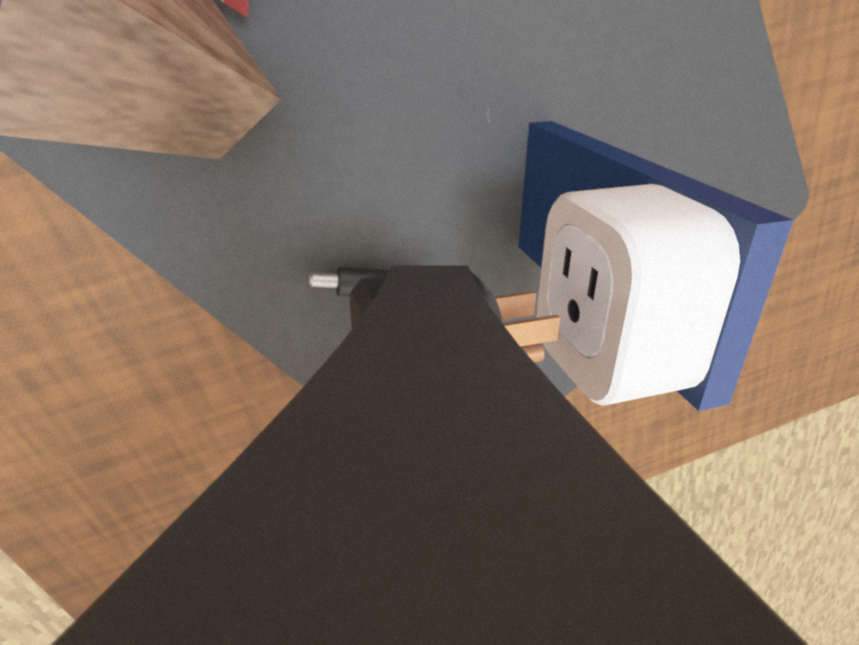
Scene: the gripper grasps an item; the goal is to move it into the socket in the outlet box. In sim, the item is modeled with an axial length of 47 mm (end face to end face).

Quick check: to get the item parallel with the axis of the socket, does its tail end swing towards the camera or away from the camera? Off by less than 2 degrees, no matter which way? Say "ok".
ok
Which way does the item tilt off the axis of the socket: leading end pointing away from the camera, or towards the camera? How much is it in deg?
Away, 0.2 degrees
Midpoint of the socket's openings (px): (576, 291)
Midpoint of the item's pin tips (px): (544, 332)
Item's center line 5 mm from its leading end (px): (525, 335)
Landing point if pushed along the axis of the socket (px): (581, 325)
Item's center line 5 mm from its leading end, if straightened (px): (525, 335)
